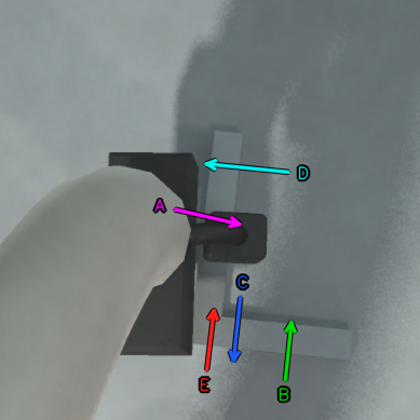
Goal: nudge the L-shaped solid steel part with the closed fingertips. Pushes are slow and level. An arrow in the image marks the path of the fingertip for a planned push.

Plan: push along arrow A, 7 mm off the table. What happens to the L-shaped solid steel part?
It slides, and turns clockwise by about 20° (seen from above).
